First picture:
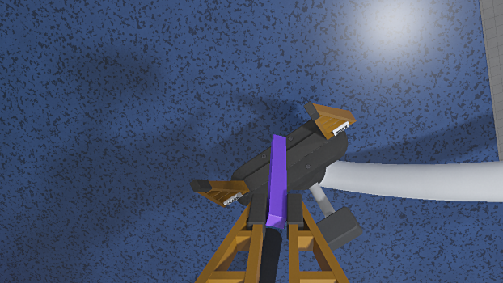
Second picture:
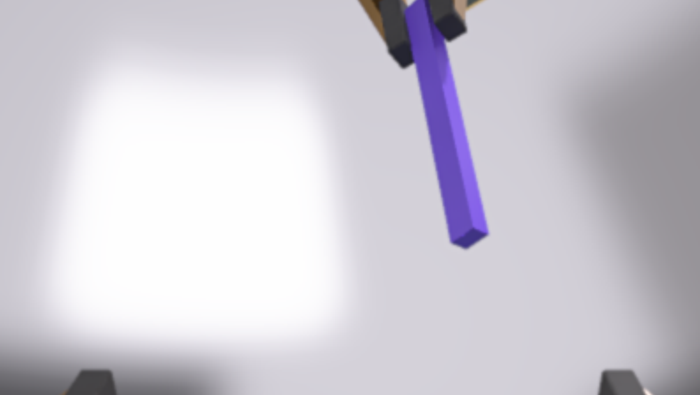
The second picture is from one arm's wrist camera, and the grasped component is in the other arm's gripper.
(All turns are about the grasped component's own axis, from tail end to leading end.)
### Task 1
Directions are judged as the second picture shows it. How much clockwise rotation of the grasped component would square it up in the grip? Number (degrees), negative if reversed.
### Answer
+16.0

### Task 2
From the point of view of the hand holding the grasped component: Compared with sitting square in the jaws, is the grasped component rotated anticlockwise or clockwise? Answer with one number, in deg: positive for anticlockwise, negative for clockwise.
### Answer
-16.0

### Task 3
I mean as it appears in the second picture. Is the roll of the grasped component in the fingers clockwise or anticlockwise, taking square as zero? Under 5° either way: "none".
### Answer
anticlockwise
